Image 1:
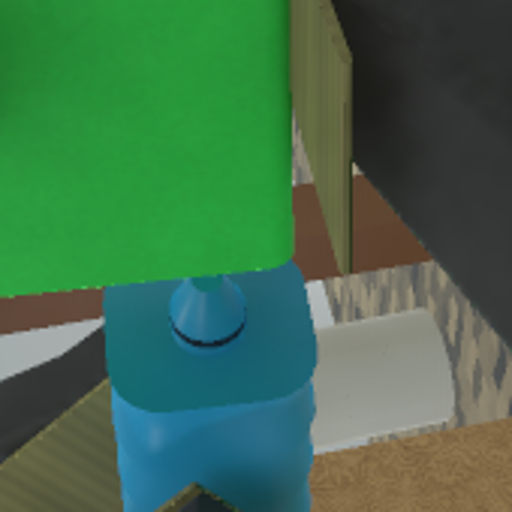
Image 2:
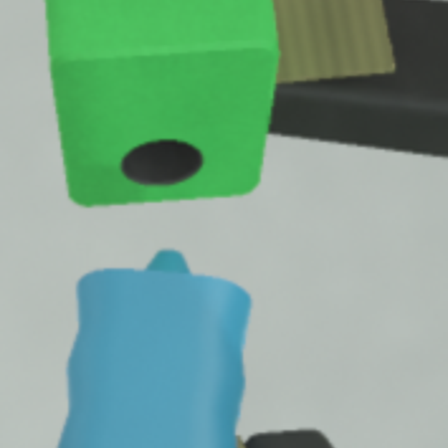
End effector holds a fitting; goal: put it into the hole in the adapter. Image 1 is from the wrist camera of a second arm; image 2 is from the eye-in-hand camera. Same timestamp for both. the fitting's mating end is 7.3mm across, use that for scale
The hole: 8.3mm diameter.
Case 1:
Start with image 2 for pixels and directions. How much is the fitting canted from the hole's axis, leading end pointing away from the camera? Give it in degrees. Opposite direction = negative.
0
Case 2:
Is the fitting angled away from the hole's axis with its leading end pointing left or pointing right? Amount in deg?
Right, 10 degrees
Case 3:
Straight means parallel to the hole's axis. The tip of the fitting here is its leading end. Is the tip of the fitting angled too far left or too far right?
Too far right
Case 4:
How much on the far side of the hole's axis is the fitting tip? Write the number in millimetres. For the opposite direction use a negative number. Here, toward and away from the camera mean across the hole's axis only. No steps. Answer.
1.4
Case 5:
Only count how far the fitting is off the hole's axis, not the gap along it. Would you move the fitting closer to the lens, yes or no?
Yes
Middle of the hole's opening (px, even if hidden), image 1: (186,194)
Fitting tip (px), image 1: (207,279)
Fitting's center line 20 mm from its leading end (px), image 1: (211,401)
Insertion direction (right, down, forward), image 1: [-0.04, -0.88, -0.47]
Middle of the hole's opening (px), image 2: (162,163)
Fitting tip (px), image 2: (169,256)
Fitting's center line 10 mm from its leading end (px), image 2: (161,342)
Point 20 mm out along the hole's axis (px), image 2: (178,335)
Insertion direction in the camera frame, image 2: [-0.09, -0.96, 0.26]
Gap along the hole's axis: 10.2 mm
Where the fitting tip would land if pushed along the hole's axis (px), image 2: (161,171)
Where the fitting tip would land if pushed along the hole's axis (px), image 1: (202,192)
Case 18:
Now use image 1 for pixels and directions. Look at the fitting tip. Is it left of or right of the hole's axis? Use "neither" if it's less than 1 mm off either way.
Right
